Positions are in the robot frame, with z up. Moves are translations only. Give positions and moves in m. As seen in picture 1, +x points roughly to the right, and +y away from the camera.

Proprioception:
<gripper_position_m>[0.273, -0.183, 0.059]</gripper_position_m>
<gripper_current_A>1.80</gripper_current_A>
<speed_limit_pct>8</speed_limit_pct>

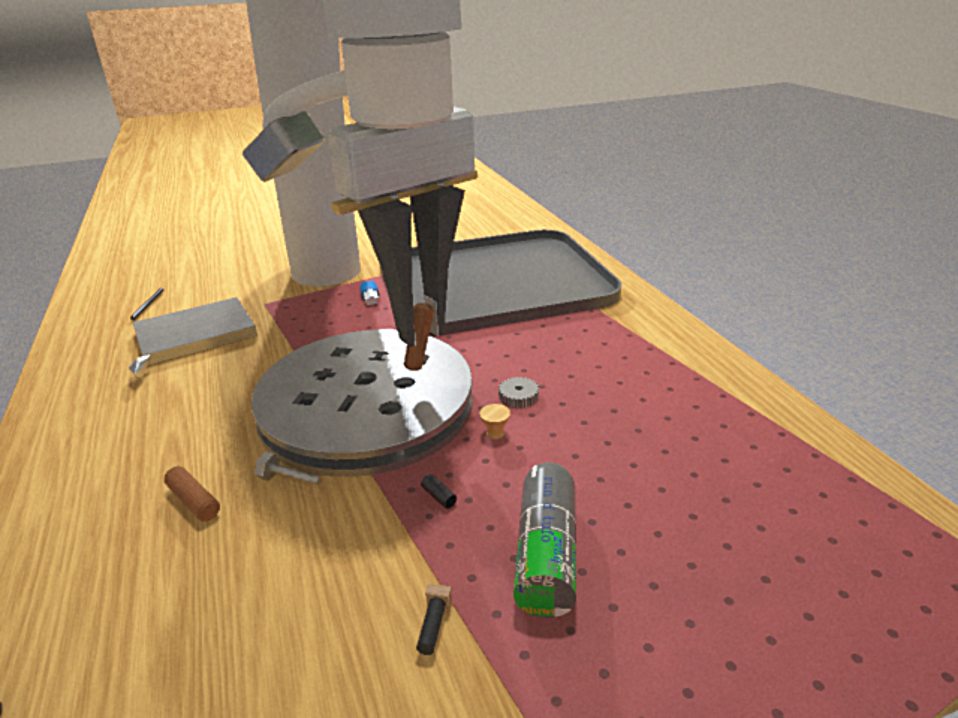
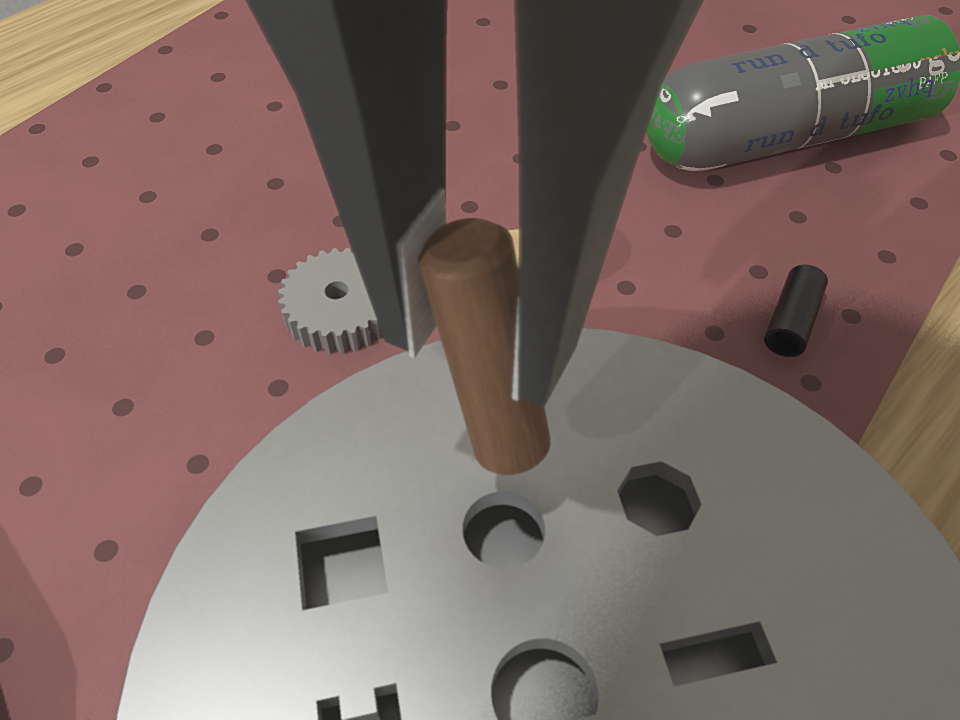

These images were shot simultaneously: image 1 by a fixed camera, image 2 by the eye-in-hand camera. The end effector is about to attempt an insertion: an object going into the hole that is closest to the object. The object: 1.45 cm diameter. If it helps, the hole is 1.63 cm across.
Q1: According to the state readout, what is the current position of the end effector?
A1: [0.273, -0.183, 0.059]
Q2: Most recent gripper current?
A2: 1.80 A
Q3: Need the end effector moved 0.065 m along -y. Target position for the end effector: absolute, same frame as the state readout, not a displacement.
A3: [0.273, -0.248, 0.059]
